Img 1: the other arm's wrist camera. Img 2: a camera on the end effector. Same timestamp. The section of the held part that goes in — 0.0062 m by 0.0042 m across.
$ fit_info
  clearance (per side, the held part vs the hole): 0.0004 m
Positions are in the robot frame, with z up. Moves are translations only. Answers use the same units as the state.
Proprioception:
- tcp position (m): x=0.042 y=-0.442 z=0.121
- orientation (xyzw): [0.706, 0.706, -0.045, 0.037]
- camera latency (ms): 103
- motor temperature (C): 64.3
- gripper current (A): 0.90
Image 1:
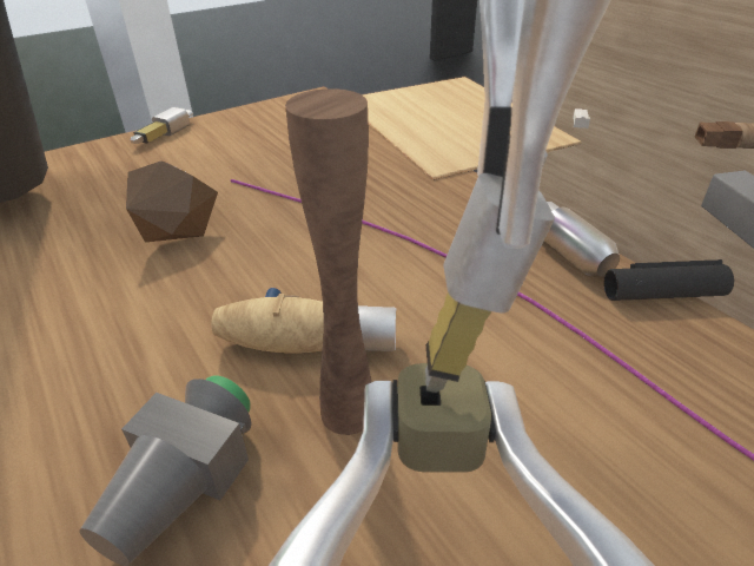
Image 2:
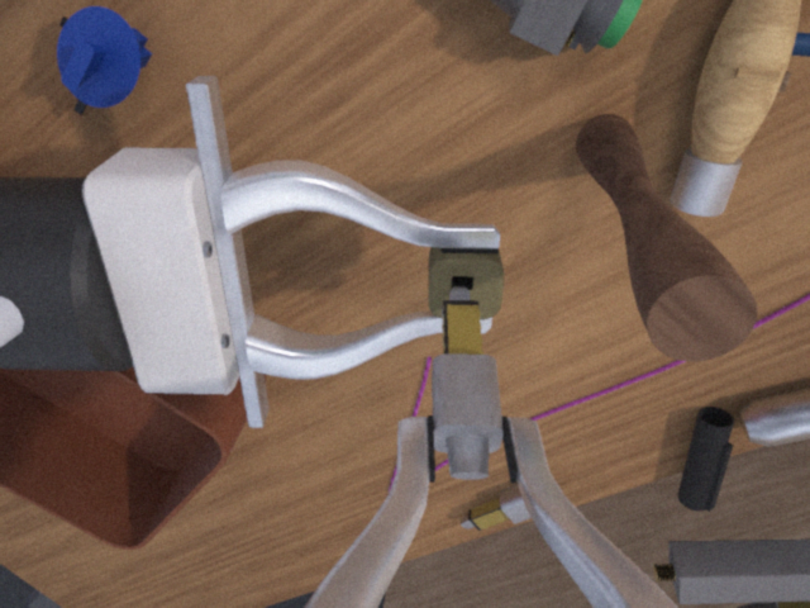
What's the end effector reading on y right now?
-0.442 m
